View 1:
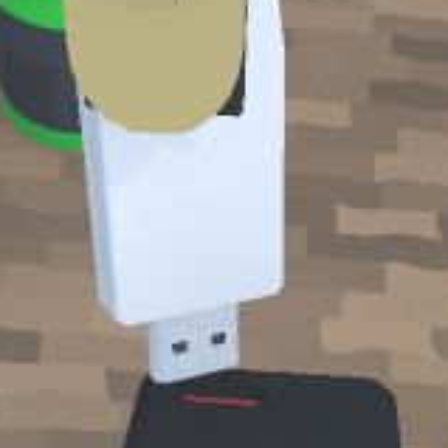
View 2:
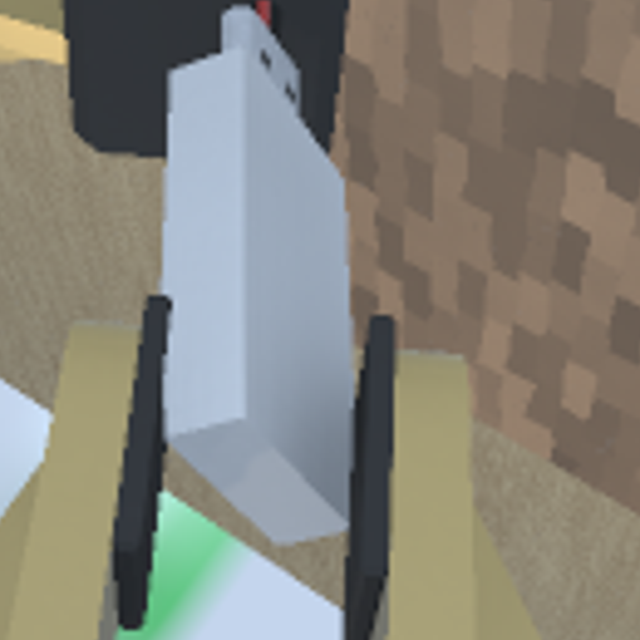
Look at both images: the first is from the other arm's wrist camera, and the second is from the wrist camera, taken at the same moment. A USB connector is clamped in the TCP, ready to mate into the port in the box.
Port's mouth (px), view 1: (220, 393)
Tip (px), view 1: (195, 370)
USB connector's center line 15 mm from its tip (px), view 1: (187, 208)
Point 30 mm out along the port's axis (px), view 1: (230, 50)
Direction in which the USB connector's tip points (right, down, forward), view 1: [0.03, 0.85, 0.53]
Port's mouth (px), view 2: (260, 41)
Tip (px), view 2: (260, 45)
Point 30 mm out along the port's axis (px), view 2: (220, 436)
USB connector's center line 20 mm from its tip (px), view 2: (261, 291)
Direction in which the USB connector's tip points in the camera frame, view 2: [0.02, -0.76, 0.65]
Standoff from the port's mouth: 2.3 mm
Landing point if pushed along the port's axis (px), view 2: (262, 19)
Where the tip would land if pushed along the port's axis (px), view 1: (195, 391)

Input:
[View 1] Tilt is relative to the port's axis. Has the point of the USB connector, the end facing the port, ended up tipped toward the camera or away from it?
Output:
Toward the camera

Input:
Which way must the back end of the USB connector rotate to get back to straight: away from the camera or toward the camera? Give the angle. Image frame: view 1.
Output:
Toward the camera, 5°

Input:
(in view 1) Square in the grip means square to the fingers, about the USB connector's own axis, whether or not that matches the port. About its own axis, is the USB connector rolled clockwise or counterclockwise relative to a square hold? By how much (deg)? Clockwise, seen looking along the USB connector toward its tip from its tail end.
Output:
Counterclockwise, 29°

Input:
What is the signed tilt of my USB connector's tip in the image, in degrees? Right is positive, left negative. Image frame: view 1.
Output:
3°

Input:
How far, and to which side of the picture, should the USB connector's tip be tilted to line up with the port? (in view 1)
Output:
3° to the left

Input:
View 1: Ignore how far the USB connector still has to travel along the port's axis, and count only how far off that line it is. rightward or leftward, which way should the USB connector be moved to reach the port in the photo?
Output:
rightward

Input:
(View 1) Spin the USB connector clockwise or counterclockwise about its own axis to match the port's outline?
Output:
Clockwise

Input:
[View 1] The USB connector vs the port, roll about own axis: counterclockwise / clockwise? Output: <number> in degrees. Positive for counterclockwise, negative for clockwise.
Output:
29
